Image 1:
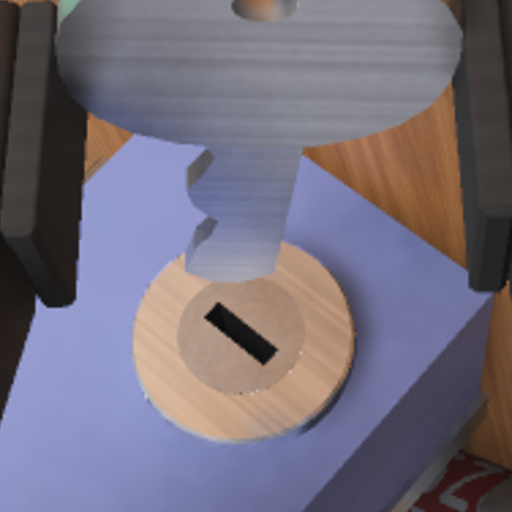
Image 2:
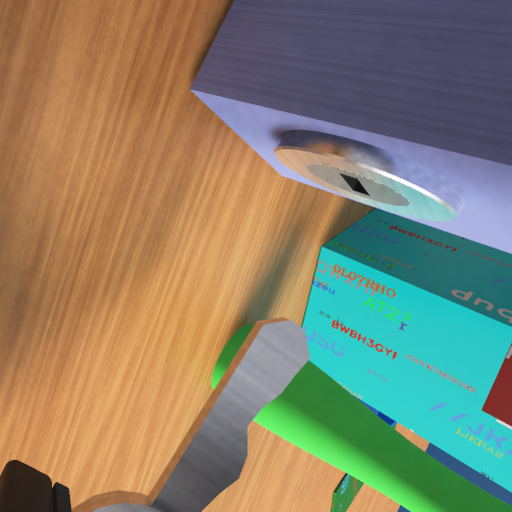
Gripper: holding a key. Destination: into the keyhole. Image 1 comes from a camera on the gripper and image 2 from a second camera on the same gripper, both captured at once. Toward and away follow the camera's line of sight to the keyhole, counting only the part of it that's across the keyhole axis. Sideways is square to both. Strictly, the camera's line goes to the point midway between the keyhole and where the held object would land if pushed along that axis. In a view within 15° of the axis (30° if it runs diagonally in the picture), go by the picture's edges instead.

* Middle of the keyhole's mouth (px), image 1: x=240, y=333
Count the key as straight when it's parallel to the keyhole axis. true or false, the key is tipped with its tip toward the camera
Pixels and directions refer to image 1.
false
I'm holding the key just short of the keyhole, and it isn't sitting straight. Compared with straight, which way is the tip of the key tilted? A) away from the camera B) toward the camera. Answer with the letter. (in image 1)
A
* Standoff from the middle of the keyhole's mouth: 24.3 mm
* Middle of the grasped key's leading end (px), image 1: x=226, y=272
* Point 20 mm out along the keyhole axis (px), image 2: x=300, y=294
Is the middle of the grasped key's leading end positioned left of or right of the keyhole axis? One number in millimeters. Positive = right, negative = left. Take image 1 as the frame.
+0.2
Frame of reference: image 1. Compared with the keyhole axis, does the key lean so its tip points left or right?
Left
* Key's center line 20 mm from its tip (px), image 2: x=224, y=436
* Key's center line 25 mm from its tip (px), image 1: x=239, y=173
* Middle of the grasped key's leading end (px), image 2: x=293, y=323
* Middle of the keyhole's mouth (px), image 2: x=355, y=184
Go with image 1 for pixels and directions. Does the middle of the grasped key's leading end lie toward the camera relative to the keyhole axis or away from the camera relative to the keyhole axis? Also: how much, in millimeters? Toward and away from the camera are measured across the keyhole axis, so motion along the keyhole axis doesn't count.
Toward, 3.7 mm
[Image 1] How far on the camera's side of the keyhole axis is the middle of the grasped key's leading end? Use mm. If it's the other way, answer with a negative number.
+3.7
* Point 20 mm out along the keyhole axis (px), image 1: x=221, y=259
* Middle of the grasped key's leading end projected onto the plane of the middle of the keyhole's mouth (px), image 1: x=250, y=362
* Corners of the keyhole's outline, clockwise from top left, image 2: x=339, y=172, x=357, y=178, x=370, y=195, x=353, y=190
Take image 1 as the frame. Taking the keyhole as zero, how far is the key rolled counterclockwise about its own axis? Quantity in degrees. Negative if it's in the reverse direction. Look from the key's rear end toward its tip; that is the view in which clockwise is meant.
+42
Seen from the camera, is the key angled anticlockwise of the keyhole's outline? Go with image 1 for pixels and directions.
Yes
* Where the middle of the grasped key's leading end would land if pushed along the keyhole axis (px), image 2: x=364, y=182
